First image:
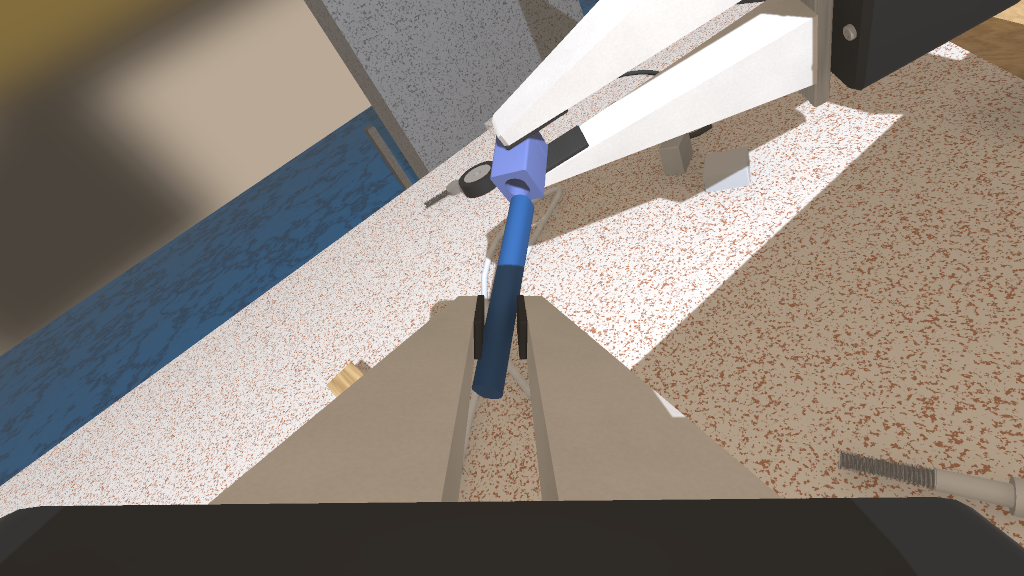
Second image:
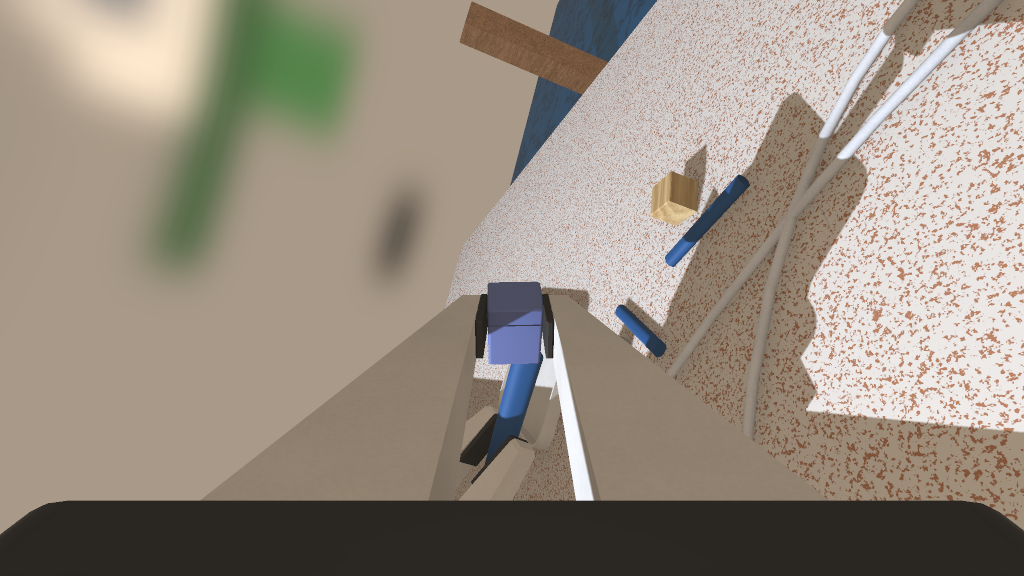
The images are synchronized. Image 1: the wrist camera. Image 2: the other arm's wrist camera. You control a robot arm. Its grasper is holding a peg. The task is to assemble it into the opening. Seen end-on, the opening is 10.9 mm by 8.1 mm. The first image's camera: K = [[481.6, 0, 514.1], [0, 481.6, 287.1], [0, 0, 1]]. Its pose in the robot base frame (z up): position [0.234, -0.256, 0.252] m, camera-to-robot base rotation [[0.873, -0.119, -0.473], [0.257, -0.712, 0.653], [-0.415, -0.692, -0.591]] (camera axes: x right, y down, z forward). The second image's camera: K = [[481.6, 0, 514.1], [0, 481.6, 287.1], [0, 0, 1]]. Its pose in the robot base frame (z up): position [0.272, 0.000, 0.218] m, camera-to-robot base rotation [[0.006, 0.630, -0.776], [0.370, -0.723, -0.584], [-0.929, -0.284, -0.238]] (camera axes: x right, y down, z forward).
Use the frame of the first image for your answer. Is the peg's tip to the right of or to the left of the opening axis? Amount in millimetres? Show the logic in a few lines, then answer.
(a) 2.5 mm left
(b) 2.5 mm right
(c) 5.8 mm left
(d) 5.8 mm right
Leading end at [522, 204], opening at [517, 187]
Gap along the axis ≈ 4.0 mm
Pushed straight in, it lands at [523, 195]
Its miss has a component of 6.8 px right
Scale that way ≈ 2.67 px/mm
Offset = 6.8 / 2.67 = 2.5 mm
Answer: b
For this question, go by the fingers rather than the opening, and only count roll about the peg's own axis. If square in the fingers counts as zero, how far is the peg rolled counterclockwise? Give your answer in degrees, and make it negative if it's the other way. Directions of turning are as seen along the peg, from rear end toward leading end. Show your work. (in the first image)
Across its leading end, its midline runs from [513, 206] to [532, 202]
Square in the fingers, that would run from [512, 203] to [533, 205]
So it's rolled about 26° counterclockwise
Answer: 26
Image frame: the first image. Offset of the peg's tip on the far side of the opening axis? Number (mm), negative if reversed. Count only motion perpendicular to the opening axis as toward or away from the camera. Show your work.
The first image: leading end at [522, 204], opening at [517, 187]
The second image: leading end at [528, 355], opening at [513, 348]
Let g be the gap along the axis, d the offset away from the first image's camera, and s the offset to the right in the first image
s ≈ 2.5 mm
In the first image it looks 6.0 mm out along the axis: 0.81 g + 0.58 d - 0.01 s = 6.0
In the second image it looks 2.4 mm out along the axis: 0.69 g - 0.4 d + 0.6 s = 2.4
Solving: g = 4.0 mm, d = 4.7 mm
Answer: 4.7
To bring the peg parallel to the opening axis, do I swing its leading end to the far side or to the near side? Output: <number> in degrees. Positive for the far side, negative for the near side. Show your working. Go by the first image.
If it were straight, the peg would be seen about 56° from end-on
It's seen about 48° from end-on
Its rear end leans 56 - 48 = 8° to the near side, so its leading end points to the far side
Answer: -8
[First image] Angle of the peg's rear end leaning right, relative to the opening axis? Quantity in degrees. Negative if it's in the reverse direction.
-4
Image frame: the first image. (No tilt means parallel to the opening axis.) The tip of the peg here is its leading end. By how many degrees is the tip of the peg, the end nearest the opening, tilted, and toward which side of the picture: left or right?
4° to the right
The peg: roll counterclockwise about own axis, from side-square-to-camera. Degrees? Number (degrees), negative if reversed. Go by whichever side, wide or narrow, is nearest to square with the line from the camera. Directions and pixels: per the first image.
31
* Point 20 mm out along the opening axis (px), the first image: [512, 234]
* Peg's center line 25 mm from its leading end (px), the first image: [512, 257]
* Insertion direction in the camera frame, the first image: [0.09, -0.91, 0.40]
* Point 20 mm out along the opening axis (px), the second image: [512, 385]
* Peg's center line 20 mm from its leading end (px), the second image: [517, 392]
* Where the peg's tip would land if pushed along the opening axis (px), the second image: [529, 347]
